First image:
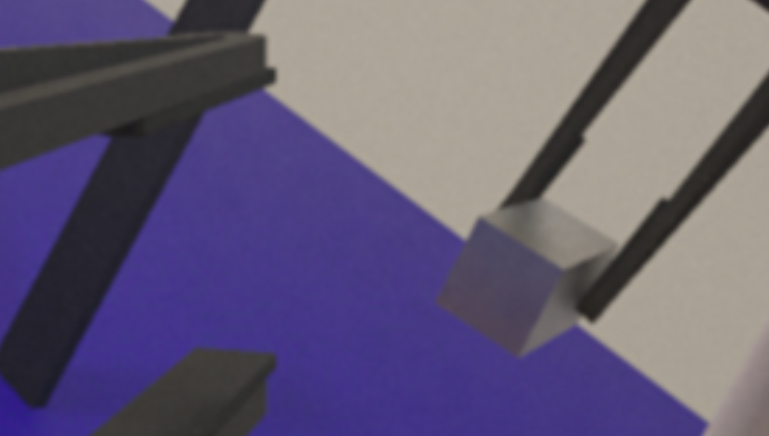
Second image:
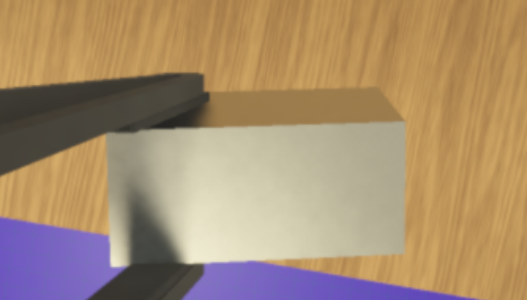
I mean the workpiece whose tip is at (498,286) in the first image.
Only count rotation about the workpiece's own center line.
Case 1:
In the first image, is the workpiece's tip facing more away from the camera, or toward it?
toward
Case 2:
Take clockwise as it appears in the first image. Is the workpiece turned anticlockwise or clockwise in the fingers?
anticlockwise
